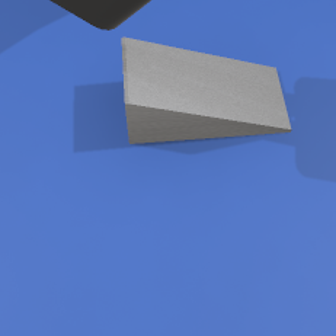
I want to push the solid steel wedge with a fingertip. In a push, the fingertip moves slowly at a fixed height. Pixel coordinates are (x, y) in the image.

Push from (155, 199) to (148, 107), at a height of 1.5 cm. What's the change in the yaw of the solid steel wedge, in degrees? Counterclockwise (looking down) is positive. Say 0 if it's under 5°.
-14
